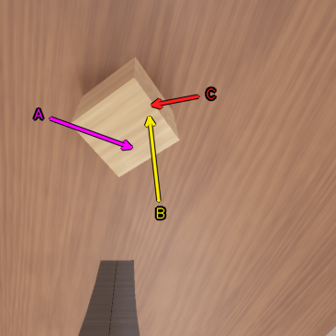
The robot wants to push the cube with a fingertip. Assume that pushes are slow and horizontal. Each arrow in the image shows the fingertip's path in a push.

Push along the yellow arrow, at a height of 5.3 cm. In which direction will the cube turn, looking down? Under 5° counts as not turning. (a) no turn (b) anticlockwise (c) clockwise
b
